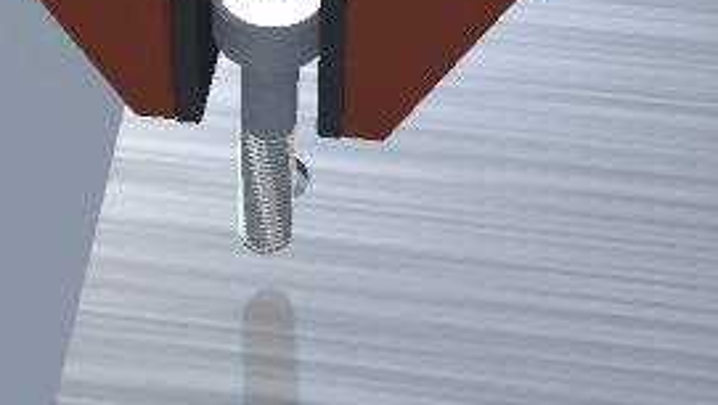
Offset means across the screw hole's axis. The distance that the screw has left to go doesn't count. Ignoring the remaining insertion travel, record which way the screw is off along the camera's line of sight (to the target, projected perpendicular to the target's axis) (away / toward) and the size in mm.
Toward, 9 mm
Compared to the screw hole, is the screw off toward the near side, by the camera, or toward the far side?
Toward the near side, 9 mm.
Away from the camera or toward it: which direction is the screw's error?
Toward the camera.
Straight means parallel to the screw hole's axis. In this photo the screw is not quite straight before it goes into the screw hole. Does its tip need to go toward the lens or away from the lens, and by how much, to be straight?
Away from the lens, 7°
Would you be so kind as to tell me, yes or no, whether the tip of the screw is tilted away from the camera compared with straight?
No
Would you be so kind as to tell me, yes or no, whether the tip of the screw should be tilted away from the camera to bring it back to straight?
Yes
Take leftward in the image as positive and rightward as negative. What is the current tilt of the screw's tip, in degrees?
3°
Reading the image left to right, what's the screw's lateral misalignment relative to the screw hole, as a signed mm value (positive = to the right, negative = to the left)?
-2 mm
